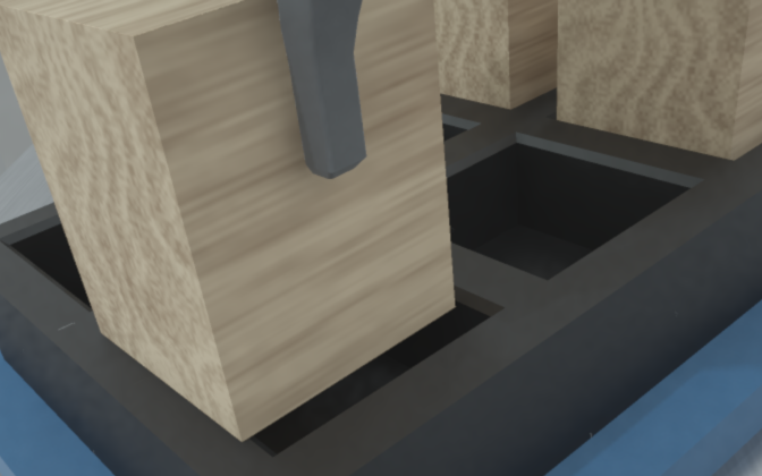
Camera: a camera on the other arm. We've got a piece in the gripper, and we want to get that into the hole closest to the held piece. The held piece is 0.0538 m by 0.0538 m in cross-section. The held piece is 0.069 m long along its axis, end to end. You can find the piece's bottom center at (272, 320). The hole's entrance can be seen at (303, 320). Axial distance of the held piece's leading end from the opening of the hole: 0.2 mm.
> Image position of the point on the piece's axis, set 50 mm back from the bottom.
(221, 86)

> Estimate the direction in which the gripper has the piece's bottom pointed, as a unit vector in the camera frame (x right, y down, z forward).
[0.14, 0.82, 0.56]

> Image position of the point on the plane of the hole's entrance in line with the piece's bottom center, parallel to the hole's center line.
(272, 321)

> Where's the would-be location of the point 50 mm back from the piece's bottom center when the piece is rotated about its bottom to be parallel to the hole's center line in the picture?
(221, 86)

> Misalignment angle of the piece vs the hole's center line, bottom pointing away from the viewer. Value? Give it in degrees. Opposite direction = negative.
0

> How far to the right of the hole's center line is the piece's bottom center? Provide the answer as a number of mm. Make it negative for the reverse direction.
-6

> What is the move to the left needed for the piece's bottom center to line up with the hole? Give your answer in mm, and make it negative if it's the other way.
-6

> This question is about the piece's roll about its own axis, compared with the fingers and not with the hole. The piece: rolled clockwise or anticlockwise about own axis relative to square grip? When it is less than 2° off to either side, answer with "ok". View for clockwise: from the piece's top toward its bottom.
ok

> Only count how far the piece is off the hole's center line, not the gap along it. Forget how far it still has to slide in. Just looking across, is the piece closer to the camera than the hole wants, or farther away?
farther away

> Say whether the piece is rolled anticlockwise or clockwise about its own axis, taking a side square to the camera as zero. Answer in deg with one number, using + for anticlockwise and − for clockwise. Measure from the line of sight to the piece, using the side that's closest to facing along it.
30

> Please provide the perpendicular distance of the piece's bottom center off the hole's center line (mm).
7 mm
